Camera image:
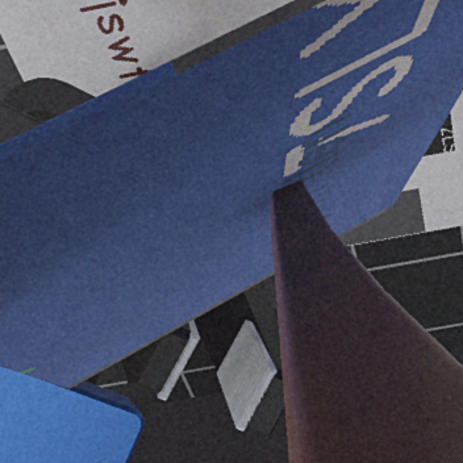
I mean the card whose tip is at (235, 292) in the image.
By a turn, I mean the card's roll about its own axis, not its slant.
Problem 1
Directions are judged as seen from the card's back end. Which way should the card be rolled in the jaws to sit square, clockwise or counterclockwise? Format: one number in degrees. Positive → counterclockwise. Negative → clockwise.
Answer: -28
